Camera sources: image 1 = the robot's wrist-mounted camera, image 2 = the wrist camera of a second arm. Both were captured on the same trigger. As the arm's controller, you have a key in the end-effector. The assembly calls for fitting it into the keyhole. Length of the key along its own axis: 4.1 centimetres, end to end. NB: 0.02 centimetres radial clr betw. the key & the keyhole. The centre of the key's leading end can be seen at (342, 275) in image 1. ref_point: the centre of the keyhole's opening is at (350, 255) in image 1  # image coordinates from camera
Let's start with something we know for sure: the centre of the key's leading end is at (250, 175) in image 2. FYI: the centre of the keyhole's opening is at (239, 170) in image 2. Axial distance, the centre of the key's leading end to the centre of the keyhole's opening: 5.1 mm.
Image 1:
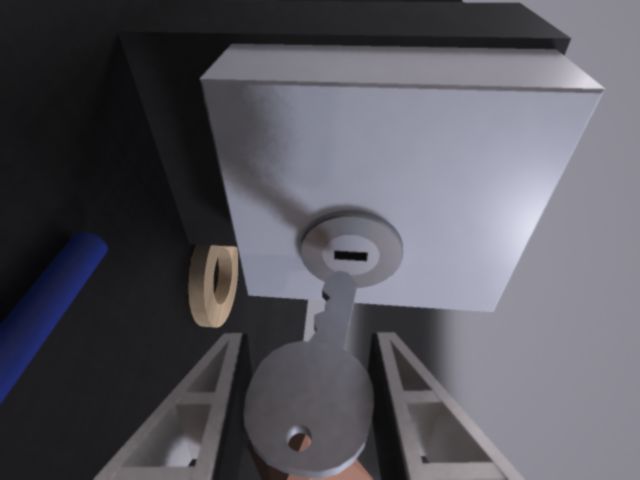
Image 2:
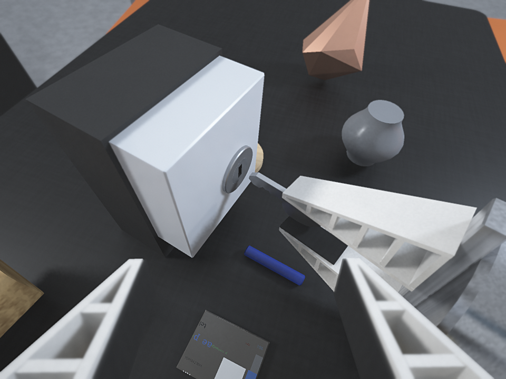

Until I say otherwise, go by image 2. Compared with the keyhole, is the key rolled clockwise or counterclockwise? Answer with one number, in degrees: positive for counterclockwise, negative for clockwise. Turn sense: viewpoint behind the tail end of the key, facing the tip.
-1
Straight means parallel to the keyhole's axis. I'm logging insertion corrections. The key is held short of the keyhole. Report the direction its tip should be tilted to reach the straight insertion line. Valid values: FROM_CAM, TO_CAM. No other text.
FROM_CAM
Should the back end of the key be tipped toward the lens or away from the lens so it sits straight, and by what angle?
Toward the lens, 7°
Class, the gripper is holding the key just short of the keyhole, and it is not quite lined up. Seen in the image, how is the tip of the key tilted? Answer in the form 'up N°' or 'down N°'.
up 4°
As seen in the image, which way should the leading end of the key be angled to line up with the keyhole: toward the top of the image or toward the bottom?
bottom
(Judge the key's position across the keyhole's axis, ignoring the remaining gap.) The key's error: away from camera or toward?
Away from the camera.
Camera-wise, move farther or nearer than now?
Nearer
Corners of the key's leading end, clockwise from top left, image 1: (338, 270), (348, 272), (347, 279), (337, 278)
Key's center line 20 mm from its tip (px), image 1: (323, 350)
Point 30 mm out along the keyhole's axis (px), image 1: (345, 372)
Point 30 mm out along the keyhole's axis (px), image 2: (296, 199)
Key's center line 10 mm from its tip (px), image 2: (268, 185)
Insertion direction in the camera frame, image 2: [-0.86, -0.44, 0.25]
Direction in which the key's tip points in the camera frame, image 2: [-0.85, -0.51, 0.13]
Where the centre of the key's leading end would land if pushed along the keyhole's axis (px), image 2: (241, 170)
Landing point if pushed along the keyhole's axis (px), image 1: (343, 259)
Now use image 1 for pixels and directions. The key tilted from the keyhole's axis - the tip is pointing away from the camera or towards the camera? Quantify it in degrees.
1° towards
